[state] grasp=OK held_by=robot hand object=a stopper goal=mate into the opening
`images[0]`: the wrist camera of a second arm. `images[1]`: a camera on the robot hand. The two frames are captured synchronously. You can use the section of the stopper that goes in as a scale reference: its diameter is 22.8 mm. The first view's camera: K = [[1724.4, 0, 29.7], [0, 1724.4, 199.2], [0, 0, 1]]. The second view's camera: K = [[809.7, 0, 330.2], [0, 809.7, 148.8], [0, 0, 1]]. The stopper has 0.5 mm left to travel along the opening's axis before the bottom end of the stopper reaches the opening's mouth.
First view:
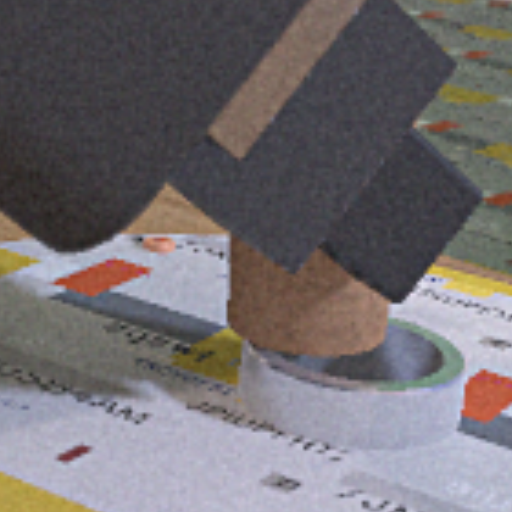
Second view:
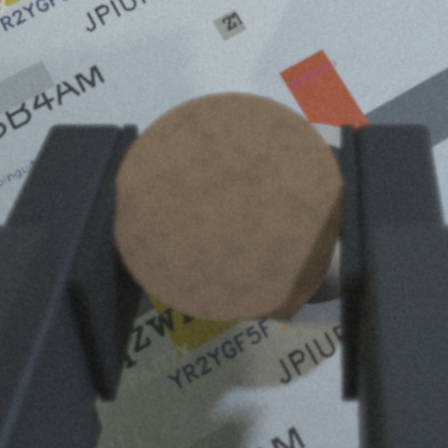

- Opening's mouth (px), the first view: x=354, y=347
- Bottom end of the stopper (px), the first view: x=305, y=326
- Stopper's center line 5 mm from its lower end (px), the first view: x=308, y=291
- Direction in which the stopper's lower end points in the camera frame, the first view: [-0.04, 0.95, 0.30]
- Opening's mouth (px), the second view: x=309, y=220
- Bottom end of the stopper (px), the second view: x=257, y=243
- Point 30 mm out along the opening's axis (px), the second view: x=302, y=168
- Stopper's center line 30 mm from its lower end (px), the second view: x=230, y=205
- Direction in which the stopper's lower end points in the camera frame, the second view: [0.01, 0.25, 0.97]
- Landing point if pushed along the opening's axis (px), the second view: x=258, y=243
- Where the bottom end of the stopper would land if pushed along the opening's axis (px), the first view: x=305, y=329

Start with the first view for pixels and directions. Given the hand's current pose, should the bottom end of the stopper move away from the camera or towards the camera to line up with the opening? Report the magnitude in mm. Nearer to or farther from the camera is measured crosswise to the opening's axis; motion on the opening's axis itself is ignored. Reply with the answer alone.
Towards, 4 mm

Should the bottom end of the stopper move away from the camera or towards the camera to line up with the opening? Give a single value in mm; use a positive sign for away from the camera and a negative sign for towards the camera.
-4

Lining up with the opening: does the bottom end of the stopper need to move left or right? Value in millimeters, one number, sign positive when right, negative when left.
+7

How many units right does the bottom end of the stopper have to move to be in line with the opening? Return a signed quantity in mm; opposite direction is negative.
+7

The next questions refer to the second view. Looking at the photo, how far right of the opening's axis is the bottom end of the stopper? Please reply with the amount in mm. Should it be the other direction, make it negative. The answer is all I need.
-7

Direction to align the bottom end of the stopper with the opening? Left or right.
Right
